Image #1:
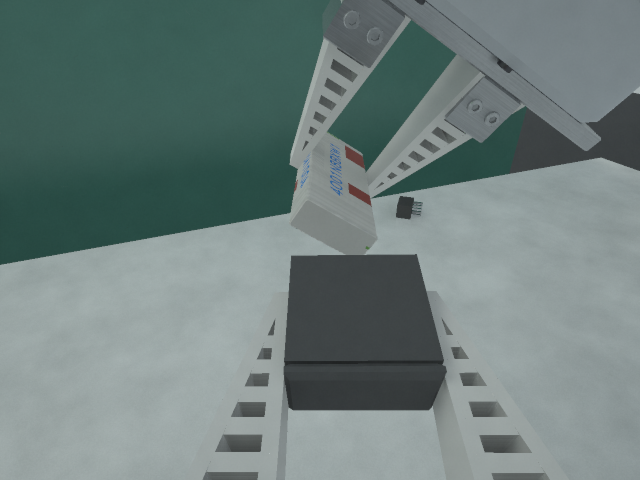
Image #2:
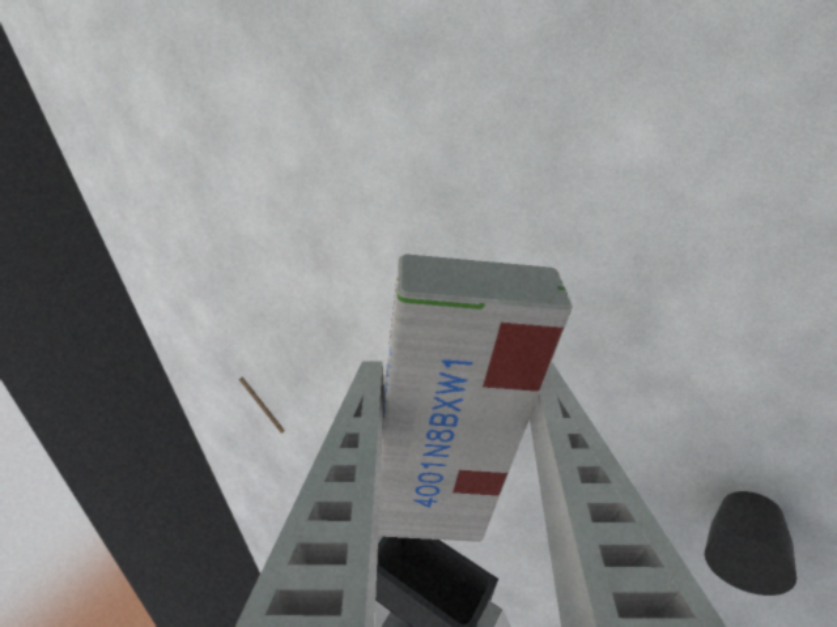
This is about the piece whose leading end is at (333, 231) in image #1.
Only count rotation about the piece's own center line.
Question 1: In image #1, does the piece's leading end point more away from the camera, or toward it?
toward
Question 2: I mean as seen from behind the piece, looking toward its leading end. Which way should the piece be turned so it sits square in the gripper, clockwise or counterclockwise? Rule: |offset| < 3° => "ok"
ok
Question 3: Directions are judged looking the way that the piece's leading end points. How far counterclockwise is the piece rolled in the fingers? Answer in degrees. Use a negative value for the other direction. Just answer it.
0
